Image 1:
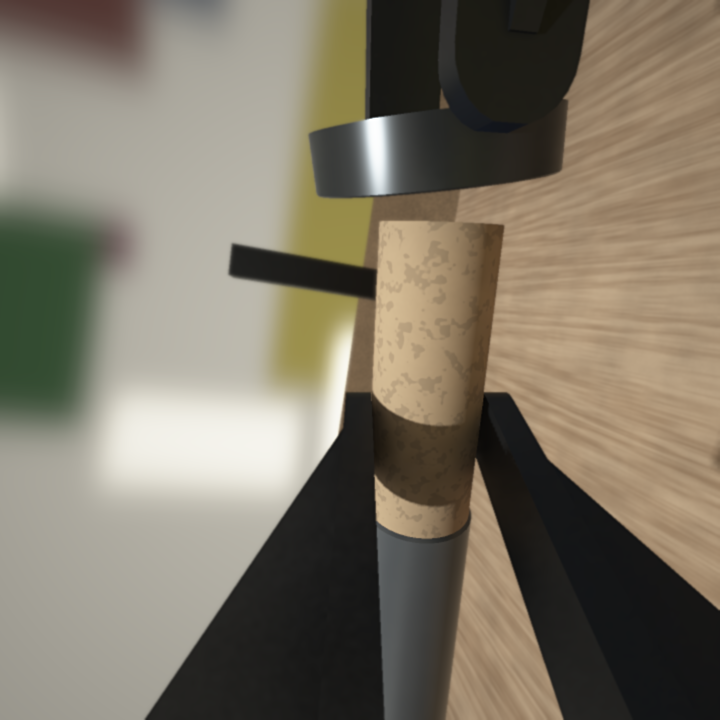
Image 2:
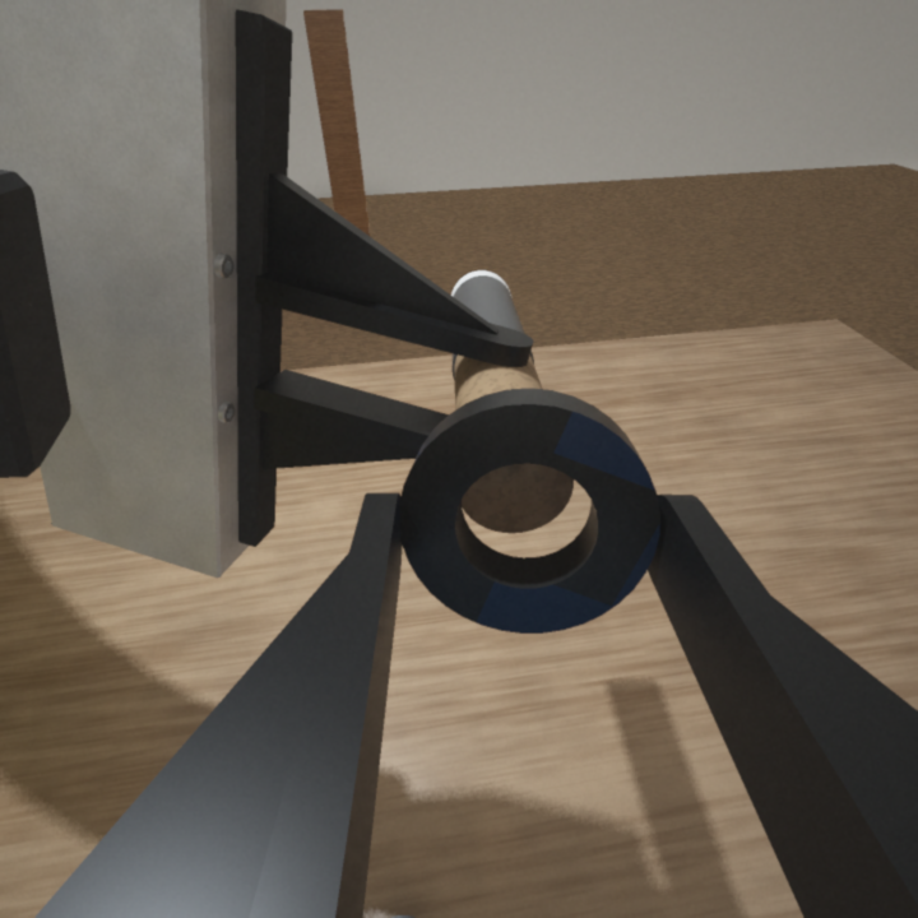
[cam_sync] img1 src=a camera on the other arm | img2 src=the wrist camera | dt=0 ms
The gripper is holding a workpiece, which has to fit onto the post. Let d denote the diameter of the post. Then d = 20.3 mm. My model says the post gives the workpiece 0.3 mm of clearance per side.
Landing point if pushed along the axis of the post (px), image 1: [429, 223]
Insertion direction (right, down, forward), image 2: [-0.02, -0.52, 0.85]
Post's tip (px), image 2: [515, 487]
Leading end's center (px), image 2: [525, 502]
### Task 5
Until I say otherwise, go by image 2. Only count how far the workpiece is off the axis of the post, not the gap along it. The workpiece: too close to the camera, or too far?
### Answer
Too close
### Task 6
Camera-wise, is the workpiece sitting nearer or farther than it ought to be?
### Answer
nearer
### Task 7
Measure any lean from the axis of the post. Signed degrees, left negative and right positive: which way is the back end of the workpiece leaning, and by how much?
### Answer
-5.0°
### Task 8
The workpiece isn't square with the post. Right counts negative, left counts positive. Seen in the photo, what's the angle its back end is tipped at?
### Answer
5.0°
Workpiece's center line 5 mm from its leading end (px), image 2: [525, 516]
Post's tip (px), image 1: [440, 223]
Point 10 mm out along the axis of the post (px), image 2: [522, 524]
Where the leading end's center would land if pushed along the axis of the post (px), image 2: [520, 480]
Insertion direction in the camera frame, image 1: [-0.03, 0.96, 0.29]
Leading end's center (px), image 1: [432, 182]
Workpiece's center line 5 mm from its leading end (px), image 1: [432, 148]
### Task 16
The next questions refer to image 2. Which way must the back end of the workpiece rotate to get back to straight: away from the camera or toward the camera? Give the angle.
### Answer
Away from the camera, 10.8°
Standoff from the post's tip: 6.3 mm
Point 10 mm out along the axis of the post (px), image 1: [445, 157]
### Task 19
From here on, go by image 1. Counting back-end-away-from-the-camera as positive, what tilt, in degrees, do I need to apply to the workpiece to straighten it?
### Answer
10.1 degrees
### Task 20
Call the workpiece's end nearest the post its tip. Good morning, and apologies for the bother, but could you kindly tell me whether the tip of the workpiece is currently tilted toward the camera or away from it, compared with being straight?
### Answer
Away
